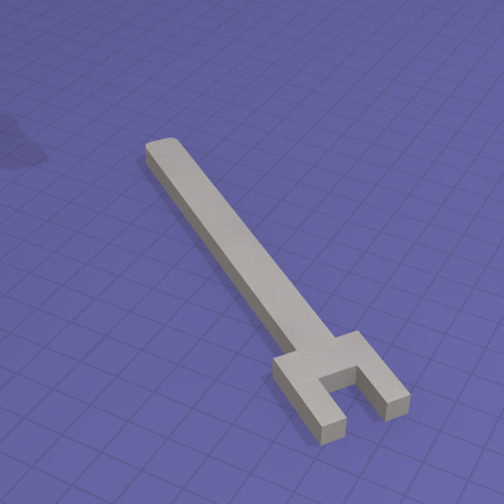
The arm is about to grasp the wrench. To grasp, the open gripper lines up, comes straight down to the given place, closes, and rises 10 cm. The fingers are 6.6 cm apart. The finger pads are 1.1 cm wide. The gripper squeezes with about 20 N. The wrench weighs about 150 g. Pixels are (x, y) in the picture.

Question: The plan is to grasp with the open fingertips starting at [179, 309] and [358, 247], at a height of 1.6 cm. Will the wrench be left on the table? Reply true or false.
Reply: true
